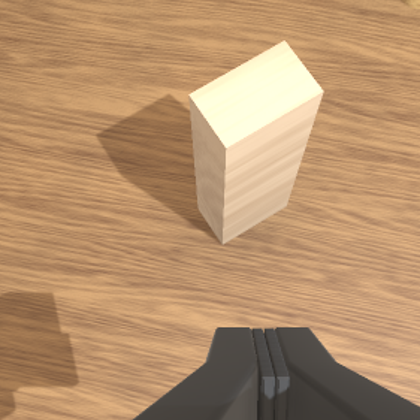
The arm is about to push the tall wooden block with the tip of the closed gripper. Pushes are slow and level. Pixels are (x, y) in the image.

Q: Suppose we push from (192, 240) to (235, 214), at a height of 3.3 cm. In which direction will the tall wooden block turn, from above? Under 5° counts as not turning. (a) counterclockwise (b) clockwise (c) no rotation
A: a
